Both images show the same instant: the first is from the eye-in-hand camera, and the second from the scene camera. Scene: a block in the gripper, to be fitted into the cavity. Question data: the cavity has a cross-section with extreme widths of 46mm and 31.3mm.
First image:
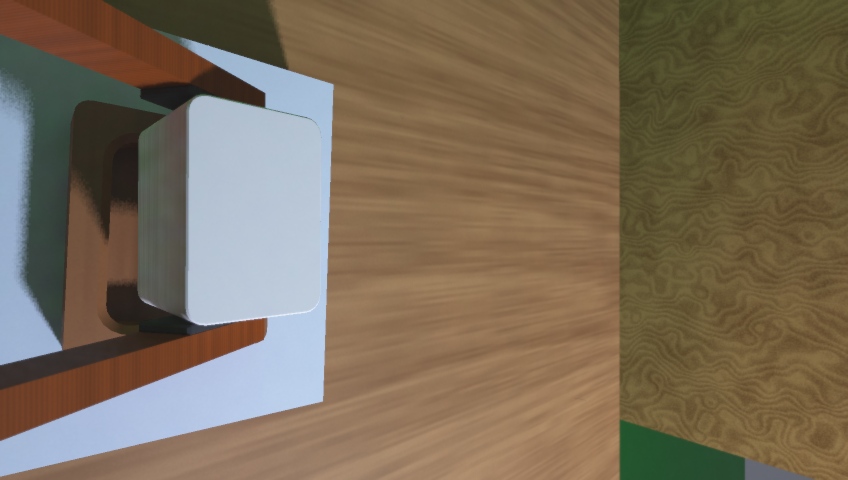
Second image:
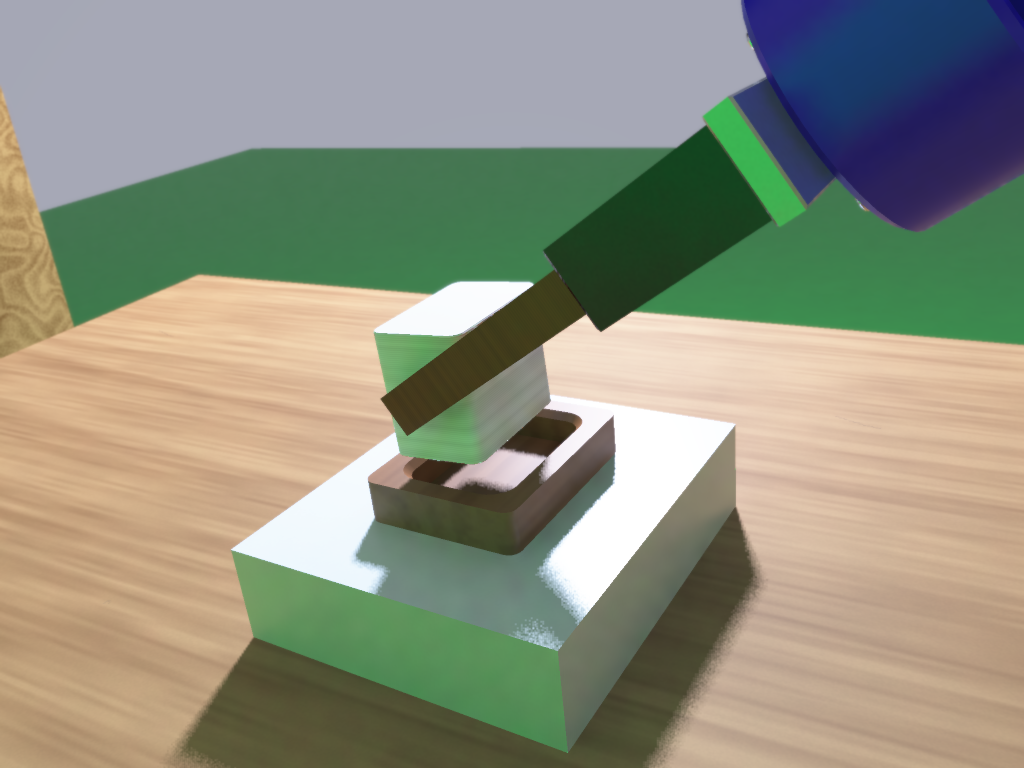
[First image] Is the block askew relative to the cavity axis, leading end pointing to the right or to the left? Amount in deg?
Left, 4 deg
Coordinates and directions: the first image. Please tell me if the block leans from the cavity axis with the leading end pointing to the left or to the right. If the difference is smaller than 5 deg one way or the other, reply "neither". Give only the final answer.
neither
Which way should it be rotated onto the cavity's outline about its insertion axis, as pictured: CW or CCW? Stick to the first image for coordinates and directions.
CW
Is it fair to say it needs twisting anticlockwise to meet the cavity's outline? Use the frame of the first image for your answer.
No
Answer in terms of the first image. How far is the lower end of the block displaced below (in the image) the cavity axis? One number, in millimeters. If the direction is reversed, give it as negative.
-4.4
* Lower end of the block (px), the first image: [200, 217]
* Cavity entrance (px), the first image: [183, 235]
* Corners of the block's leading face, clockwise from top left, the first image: [138, 125], [253, 144], [252, 295], [137, 305]
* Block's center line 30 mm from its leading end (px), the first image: [251, 213]
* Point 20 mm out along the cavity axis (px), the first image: [205, 234]
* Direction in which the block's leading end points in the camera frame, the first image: [-0.71, -0.01, 0.71]
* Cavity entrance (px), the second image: [495, 444]
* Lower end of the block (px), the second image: [477, 426]
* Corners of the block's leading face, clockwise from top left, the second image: [394, 455], [475, 392], [555, 398], [480, 466]
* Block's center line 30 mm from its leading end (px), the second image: [459, 323]
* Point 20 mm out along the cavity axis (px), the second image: [487, 379]
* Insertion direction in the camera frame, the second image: [0.10, 0.91, 0.40]
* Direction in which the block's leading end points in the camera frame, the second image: [0.15, 0.92, 0.37]
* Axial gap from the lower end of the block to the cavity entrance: 7.5 mm
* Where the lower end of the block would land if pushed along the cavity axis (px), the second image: [480, 450]
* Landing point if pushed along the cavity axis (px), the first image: [192, 218]
